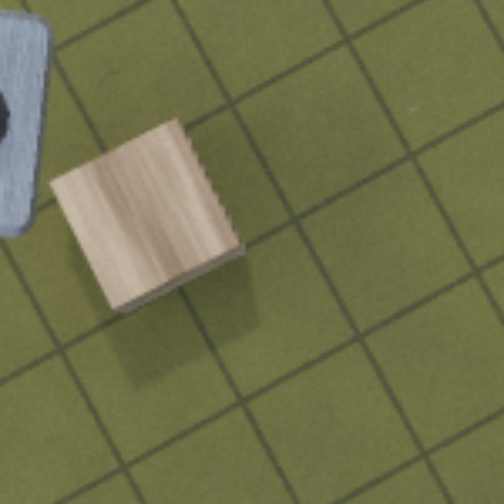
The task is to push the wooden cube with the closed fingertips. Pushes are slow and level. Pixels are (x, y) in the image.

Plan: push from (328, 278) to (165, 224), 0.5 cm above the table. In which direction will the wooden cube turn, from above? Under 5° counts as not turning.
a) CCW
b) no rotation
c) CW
b
